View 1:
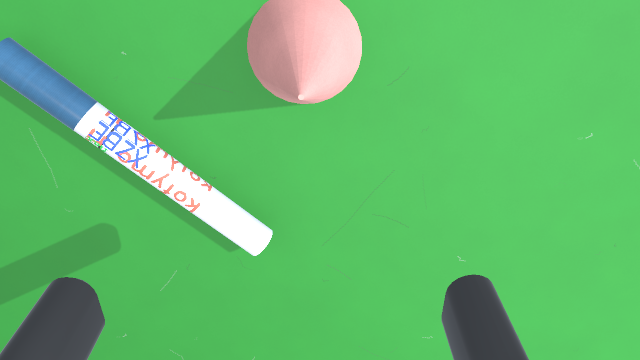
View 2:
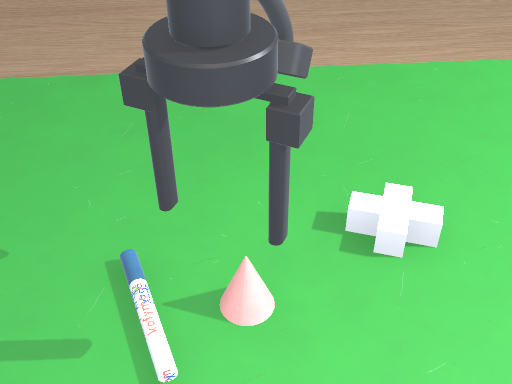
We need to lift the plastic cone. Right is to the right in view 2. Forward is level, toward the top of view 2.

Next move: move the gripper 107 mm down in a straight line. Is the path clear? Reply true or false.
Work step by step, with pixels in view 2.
Path of the gripper's tip: (221, 221) to (227, 315)
Height above the table: 119 mm to 13 mm
Nothing is in the way.
Answer: true
